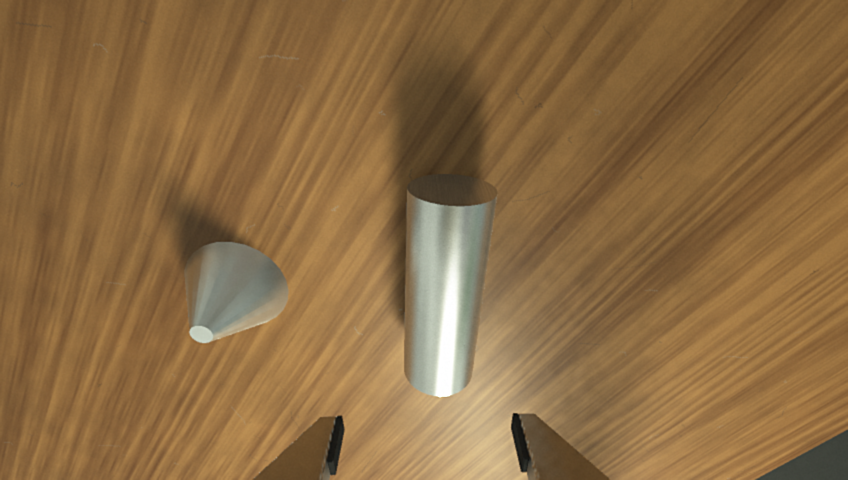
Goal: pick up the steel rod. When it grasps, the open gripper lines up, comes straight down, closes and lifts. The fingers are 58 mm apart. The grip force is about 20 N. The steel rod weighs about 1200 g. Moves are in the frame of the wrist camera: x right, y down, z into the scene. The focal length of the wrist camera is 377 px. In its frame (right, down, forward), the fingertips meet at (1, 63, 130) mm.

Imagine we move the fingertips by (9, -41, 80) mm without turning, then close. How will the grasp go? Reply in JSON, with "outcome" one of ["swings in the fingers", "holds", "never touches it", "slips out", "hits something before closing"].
{"outcome": "holds"}

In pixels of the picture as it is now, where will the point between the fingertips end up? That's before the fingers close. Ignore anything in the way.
(442, 279)

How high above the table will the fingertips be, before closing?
12 mm

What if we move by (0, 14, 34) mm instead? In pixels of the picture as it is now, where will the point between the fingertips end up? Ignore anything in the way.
(426, 416)

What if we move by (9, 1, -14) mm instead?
(456, 447)

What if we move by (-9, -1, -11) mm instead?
(400, 433)

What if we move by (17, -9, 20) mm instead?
(468, 375)
